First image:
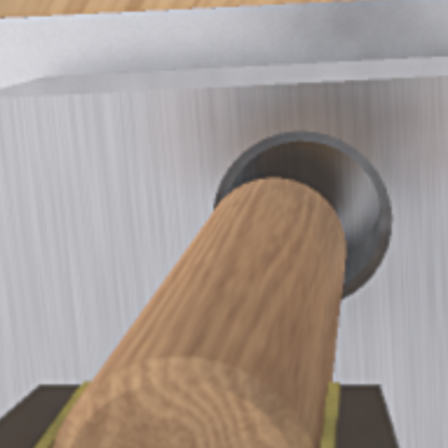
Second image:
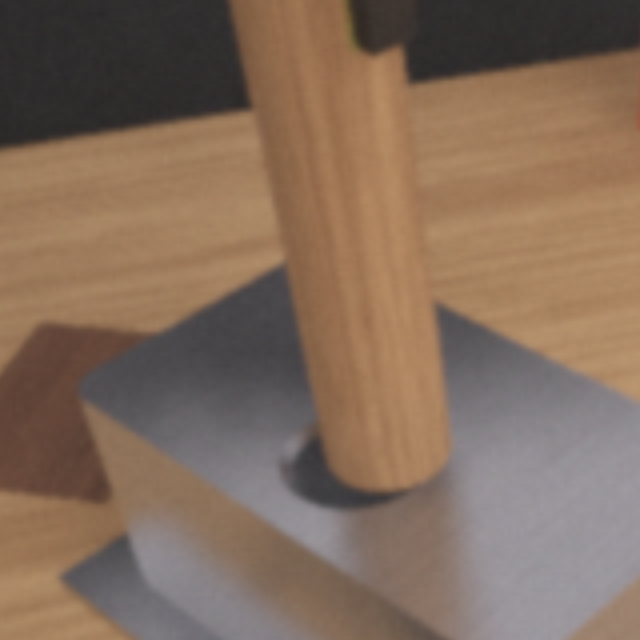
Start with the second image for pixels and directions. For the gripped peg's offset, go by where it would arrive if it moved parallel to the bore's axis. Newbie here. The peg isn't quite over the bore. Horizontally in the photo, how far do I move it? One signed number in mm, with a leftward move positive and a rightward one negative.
+6.8 mm

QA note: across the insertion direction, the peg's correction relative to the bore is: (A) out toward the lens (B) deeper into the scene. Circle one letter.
B

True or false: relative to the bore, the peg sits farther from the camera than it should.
False

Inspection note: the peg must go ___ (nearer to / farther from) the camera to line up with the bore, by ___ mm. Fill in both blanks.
Farther from, 1.5 mm
